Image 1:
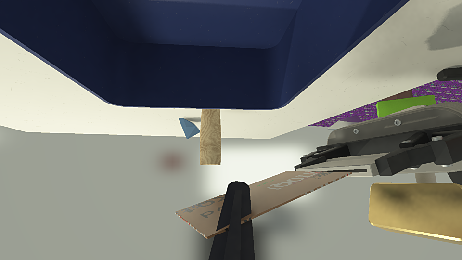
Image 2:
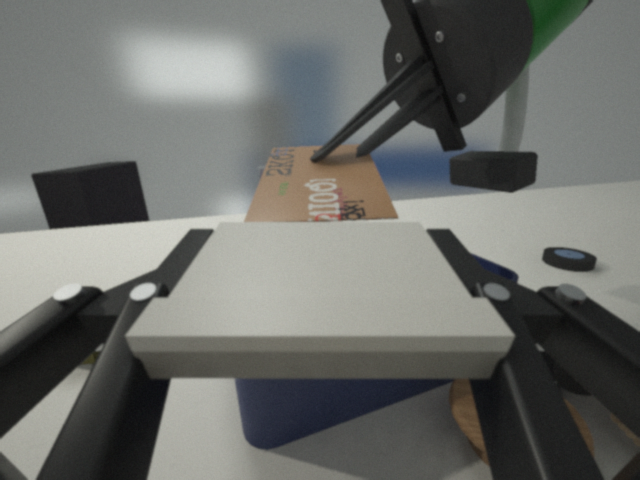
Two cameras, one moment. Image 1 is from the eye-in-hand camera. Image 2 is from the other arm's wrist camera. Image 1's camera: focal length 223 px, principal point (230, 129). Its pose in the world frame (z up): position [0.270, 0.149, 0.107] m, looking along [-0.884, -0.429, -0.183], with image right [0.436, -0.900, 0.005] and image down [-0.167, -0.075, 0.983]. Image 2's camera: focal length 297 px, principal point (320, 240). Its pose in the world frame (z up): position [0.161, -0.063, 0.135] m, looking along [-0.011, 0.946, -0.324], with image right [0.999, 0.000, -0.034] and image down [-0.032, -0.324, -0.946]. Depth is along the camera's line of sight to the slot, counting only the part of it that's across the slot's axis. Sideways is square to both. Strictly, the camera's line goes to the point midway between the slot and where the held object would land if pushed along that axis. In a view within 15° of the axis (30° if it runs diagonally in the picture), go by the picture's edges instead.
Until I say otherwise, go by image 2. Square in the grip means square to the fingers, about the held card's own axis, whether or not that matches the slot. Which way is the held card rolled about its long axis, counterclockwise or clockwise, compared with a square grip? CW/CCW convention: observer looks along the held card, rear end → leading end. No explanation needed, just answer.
Counterclockwise
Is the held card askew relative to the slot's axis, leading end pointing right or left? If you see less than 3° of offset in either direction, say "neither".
neither
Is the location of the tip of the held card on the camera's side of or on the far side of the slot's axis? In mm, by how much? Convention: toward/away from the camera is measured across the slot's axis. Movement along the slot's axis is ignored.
2.2 mm to the far side
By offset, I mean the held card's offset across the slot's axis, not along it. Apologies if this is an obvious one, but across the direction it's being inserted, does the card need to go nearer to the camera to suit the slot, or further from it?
nearer
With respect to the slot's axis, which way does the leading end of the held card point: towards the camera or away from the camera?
Away
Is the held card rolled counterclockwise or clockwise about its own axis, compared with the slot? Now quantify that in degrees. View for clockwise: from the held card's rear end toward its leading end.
2° clockwise
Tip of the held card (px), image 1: (313, 172)
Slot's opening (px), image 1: (327, 172)
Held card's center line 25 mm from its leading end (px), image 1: (284, 183)
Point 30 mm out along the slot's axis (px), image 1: (293, 181)
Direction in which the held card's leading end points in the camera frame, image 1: [0.87, -0.19, 0.46]
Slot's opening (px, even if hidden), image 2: (319, 231)
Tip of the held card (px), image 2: (320, 221)
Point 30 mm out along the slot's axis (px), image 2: (319, 197)
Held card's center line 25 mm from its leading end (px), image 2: (320, 190)
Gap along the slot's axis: 12.3 mm
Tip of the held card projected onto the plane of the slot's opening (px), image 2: (320, 238)
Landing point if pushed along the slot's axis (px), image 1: (326, 168)
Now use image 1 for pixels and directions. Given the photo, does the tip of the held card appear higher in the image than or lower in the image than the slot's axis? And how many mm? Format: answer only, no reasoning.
2.1 mm higher
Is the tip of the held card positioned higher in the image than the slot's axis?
Yes
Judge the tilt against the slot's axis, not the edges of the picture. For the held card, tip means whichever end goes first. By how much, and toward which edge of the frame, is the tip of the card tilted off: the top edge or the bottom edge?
5° toward the top edge
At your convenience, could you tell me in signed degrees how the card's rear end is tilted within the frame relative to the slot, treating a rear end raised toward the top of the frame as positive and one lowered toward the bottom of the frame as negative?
-5°
